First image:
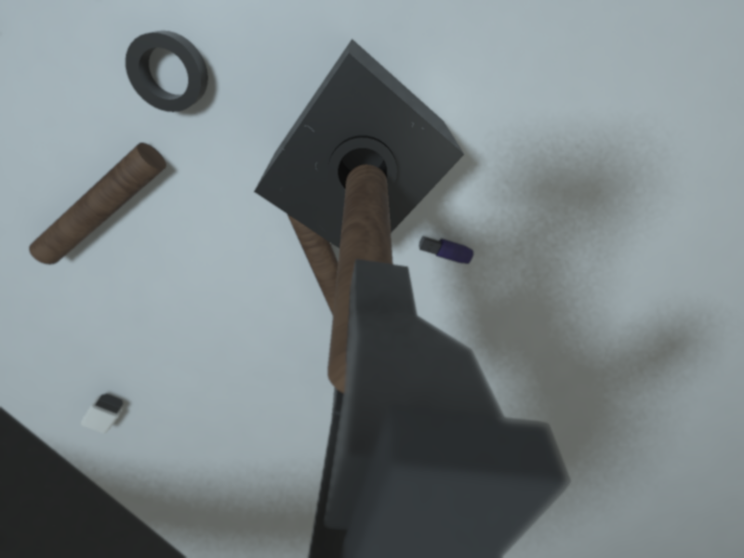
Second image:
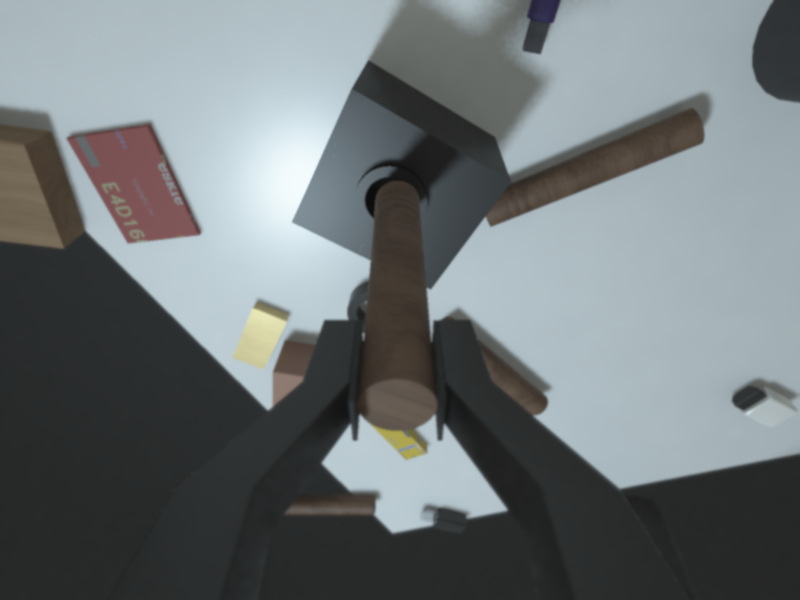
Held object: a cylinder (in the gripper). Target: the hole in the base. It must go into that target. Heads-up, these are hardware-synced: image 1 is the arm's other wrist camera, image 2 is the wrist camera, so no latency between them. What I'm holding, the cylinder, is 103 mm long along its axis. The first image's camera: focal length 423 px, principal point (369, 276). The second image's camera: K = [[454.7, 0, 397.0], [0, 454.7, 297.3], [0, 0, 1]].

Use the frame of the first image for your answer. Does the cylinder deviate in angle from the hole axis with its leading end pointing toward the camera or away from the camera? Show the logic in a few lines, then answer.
If it were straight, the cylinder would be seen about 22° from end-on
It's seen about 25° from end-on
Its back end leans 25 - 22 = 3° away from the camera, so its leading end points toward the camera
Answer: toward

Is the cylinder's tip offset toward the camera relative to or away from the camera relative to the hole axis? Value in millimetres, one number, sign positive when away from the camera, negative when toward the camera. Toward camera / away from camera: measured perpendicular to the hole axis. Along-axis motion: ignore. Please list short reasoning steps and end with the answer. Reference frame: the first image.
The first image: leading end at (366, 184), hole at (362, 172)
The second image: leading end at (397, 201), hole at (390, 201)
Let g be the gap along the axis, d the offset away from the first image's camera, and s the offset to the right in the first image
s ≈ 1.8 mm
In the first image it looks 4.8 mm out along the axis: 0.35 g + 0.94 d - 0.01 s = 4.8
In the second image it looks -0.5 mm out along the axis: 0.43 g - 0.29 d - 0.85 s = -0.5
Solving: g = 4.7 mm, d = 3.4 mm
Answer: +3.4

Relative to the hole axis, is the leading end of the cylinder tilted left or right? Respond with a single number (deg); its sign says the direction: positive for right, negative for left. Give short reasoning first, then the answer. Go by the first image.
Leading end at (366, 184)
50 mm back along its center line: (365, 248)
If it were straight, that would be at (367, 241)
The difference has a component of 2.1 px left
At about 2.99 px/mm, that's 2.1 / 2.99 = 0.7 mm
Its back end leans asin(0.7 / 50) = 1° that way, so its leading end points right
Answer: +1

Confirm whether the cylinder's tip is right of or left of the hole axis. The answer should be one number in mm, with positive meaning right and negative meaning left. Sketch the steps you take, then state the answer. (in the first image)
Leading end at (366, 184), hole at (362, 172)
Gap along the axis ≈ 4.6 mm
Pushed straight in, it lands at (366, 180)
Its miss has a component of 4.0 px right
Scale that way ≈ 2.29 px/mm
Offset = 4.0 / 2.29 = 1.7 mm
Answer: +1.7
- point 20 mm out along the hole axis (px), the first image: (362, 190)
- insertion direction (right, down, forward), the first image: [-0.01, -0.56, 0.83]
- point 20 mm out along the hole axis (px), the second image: (387, 224)
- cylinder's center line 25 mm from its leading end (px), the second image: (397, 232)
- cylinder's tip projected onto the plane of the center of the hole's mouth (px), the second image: (398, 196)

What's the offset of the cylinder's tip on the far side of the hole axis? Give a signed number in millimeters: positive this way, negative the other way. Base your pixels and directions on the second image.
-2.7

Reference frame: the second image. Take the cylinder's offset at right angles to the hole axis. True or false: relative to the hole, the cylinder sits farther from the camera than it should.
False

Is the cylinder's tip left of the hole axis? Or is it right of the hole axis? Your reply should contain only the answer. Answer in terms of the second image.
right

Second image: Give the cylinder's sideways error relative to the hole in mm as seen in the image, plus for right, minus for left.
+2.7 mm
